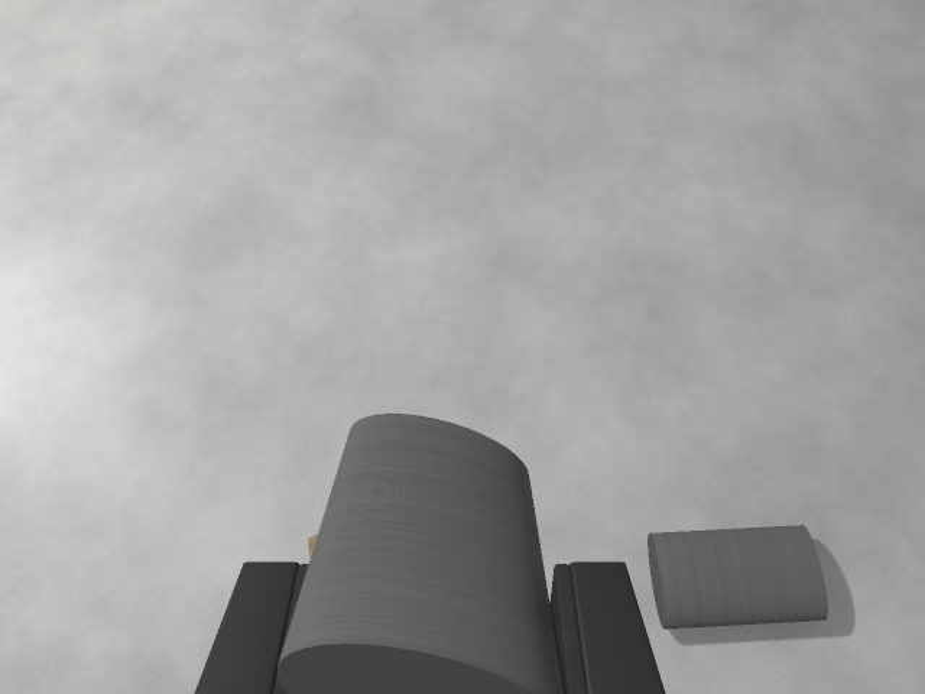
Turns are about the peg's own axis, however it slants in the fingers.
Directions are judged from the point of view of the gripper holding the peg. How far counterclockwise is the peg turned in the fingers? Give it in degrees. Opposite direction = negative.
-18

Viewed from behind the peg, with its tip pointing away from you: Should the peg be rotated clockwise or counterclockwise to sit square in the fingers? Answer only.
Counterclockwise

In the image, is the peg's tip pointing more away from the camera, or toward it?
Away

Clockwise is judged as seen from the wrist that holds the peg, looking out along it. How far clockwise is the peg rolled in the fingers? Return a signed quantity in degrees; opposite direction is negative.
18

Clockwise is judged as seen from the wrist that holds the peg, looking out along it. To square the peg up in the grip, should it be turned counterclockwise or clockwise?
Counterclockwise
